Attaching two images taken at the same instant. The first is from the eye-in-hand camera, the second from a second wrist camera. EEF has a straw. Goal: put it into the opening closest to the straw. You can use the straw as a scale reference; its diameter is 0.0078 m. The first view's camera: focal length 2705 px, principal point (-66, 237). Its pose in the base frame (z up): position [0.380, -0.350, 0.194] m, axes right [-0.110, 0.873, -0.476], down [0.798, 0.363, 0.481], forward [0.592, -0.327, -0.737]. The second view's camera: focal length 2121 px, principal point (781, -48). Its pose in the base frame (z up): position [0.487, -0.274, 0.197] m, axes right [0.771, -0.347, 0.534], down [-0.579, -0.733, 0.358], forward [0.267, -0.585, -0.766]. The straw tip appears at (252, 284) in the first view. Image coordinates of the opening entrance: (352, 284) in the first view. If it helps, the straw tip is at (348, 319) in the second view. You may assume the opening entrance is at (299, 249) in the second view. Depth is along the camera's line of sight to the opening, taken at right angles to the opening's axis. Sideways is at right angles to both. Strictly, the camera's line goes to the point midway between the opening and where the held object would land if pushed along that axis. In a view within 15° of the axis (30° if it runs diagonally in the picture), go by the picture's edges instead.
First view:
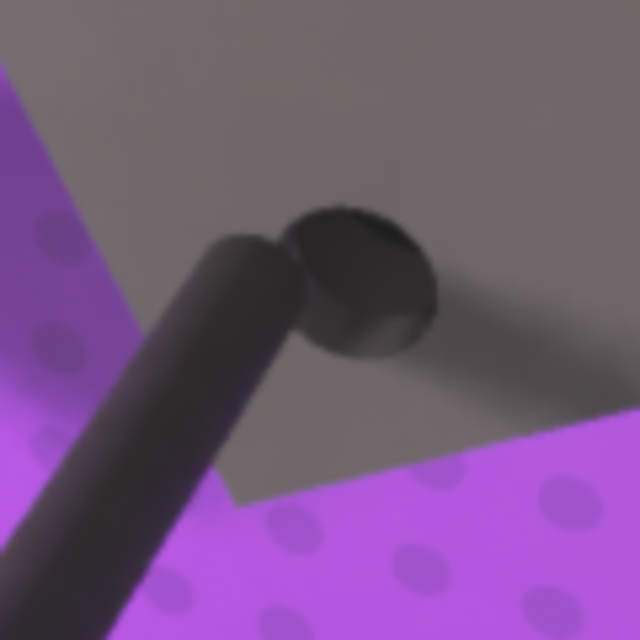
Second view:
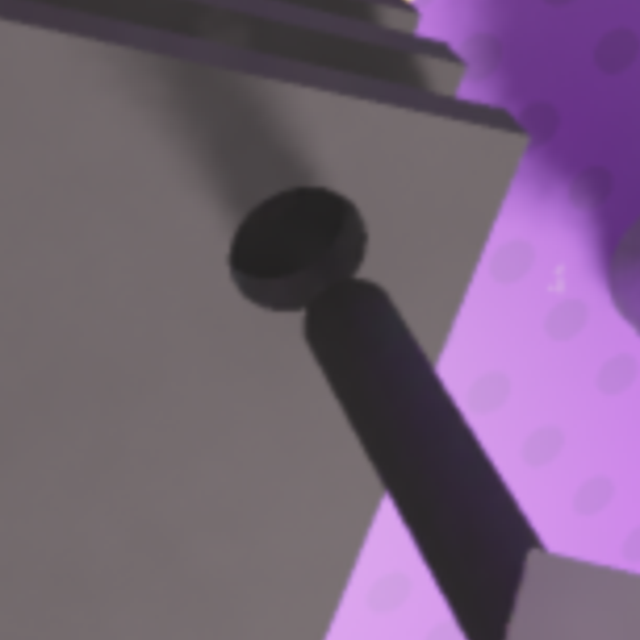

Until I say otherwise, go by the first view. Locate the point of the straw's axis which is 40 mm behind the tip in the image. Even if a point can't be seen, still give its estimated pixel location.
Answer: (38, 617)
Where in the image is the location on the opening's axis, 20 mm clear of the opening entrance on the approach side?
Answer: (263, 435)
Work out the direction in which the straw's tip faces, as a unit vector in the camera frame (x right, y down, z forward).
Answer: [0.39, -0.45, 0.80]
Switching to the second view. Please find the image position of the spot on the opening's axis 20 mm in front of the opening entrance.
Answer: (369, 366)
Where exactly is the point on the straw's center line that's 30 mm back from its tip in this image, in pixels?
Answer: (461, 515)
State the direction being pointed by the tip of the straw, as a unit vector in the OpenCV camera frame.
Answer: [-0.45, -0.34, 0.83]
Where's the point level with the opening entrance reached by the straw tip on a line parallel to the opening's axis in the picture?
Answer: (334, 296)
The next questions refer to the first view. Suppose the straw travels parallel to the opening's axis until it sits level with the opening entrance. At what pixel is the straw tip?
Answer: (270, 256)
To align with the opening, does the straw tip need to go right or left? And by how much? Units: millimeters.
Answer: Right, 5.8 mm
